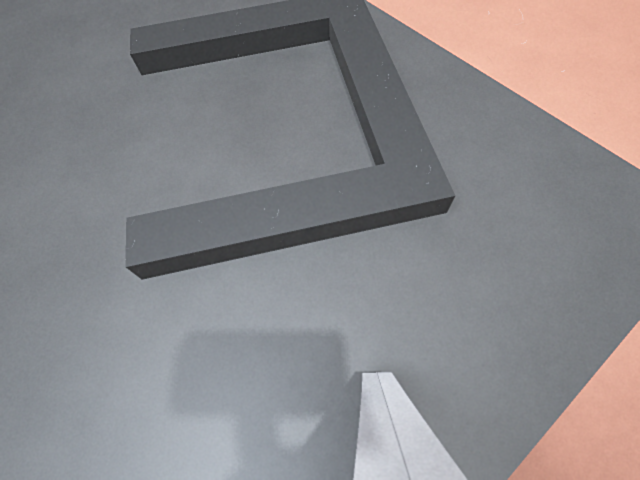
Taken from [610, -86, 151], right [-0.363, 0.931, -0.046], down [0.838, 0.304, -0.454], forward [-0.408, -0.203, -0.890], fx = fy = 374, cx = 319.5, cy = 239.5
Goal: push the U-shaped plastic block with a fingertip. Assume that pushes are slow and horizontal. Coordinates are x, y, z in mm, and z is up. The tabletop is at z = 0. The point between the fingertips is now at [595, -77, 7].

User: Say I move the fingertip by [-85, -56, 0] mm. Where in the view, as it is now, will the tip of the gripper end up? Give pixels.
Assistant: [317, 171]

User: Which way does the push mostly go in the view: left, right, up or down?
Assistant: up

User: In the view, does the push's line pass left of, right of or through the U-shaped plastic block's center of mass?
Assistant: Through it

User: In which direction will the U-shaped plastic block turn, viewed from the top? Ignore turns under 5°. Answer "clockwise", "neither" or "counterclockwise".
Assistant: neither
